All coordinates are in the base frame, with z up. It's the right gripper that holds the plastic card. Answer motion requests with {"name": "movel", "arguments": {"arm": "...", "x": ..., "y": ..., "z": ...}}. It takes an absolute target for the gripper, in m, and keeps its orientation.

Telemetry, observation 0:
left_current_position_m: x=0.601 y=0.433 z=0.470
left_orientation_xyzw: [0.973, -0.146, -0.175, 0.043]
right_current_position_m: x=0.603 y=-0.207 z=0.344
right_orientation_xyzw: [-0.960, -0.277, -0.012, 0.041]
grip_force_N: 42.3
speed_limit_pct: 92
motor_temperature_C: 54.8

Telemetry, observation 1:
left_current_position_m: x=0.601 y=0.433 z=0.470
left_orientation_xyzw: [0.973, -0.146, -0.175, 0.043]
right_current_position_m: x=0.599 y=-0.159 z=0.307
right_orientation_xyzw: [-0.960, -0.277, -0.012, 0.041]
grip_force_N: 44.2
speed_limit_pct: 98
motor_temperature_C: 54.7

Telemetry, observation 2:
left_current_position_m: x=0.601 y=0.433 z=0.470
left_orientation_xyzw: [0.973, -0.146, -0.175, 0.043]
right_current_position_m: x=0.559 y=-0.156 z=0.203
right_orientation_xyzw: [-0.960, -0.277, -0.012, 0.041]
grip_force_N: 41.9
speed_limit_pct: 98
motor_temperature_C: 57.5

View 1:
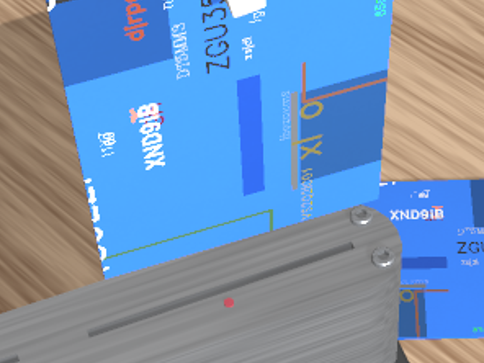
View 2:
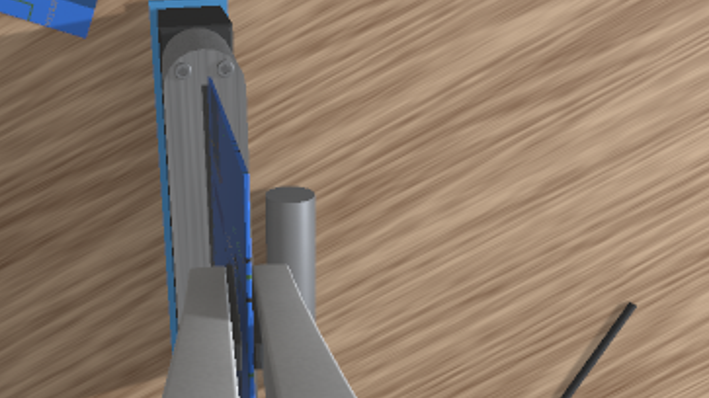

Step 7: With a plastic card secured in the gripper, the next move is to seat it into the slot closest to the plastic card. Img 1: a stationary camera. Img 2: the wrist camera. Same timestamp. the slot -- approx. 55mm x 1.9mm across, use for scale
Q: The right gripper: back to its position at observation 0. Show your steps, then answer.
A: Now at x=0.559 y=-0.156 z=0.203
Move by x=0.044 y=-0.051 z=0.141
x: 0.559 + 0.044 = 0.603
y: -0.156 - 0.051 = -0.207
z: 0.203 + 0.141 = 0.344
Answer: {"name": "movel", "arguments": {"arm": "right", "x": 0.603, "y": -0.207, "z": 0.344}}
